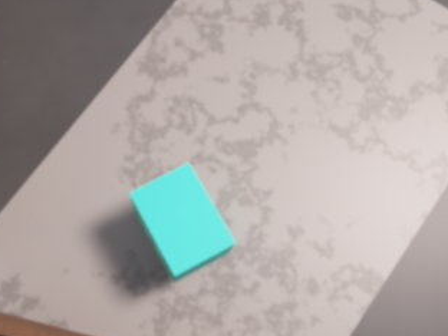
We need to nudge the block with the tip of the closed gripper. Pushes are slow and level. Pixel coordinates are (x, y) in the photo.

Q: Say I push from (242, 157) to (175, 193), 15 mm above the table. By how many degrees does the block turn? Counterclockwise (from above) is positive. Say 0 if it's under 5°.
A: 33

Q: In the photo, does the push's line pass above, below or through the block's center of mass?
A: Above it

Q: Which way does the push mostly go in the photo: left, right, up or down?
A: left
